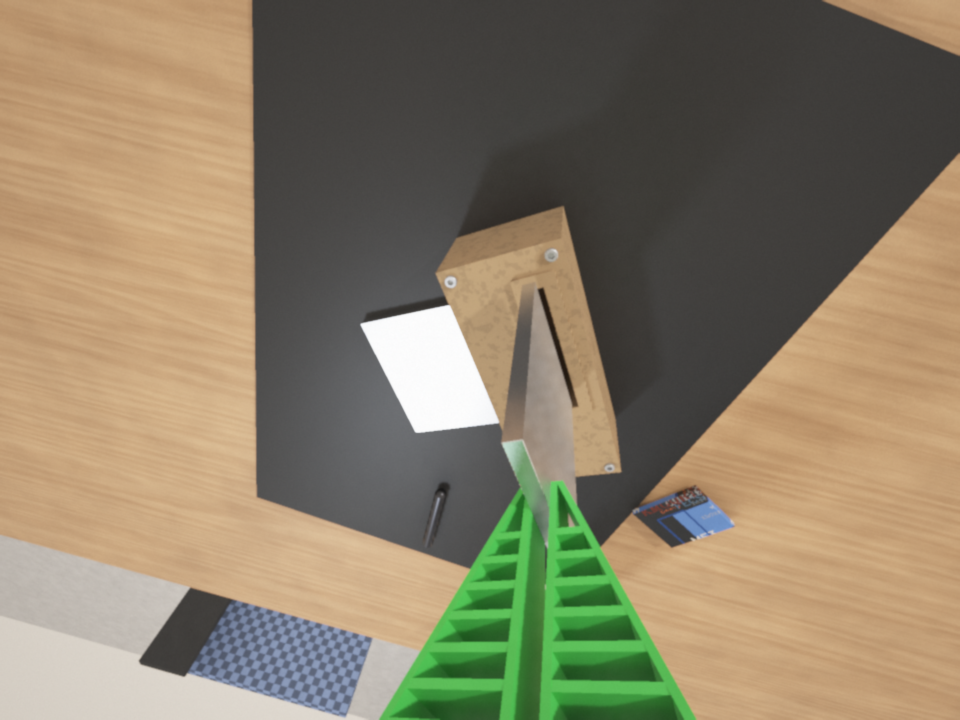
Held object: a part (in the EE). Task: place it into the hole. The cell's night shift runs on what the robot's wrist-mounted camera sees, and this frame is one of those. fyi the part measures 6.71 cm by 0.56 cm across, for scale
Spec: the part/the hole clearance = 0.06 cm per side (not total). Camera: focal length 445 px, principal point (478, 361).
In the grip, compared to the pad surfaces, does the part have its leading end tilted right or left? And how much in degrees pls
0°
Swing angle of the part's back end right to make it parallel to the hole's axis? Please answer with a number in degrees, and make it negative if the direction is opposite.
-2
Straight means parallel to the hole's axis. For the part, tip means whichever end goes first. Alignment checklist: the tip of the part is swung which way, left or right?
left
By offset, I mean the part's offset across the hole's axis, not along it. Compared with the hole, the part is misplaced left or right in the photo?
Left
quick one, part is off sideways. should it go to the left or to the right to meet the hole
to the right
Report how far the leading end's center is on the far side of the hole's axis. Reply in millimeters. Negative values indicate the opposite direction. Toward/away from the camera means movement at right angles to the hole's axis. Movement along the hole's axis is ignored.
-6.6
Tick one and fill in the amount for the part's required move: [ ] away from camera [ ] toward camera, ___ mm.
Away from camera, 6.6 mm
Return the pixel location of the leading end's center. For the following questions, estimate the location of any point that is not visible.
(548, 349)
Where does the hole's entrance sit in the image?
(555, 353)
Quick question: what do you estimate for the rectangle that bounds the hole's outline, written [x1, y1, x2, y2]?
[528, 287, 578, 408]
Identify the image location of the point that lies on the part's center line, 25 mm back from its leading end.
(548, 383)
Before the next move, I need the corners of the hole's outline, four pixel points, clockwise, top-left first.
(528, 291), (543, 287), (578, 406), (565, 408)
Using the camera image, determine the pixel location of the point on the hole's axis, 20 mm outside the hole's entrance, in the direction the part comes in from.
(553, 379)
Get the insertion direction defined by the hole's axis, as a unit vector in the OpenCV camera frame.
[0.17, -0.57, 0.80]
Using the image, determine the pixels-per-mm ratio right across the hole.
2.2
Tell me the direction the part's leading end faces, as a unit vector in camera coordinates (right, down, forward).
[0.14, -0.57, 0.81]
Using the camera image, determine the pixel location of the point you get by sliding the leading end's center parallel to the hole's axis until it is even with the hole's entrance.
(549, 341)
